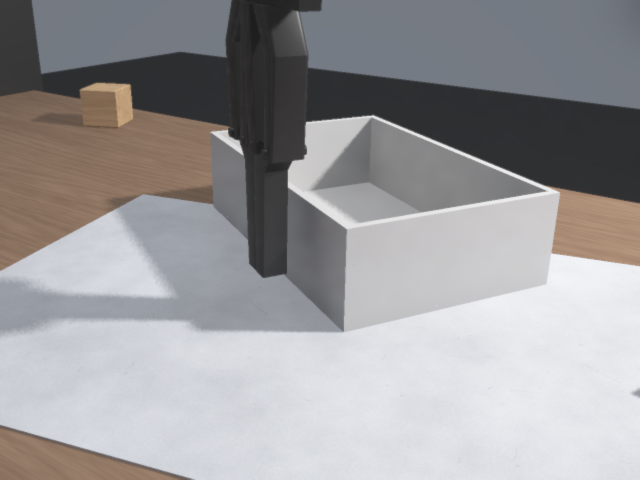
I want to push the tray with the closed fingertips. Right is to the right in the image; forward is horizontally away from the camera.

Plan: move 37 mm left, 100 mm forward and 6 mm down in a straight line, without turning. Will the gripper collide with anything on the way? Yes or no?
No
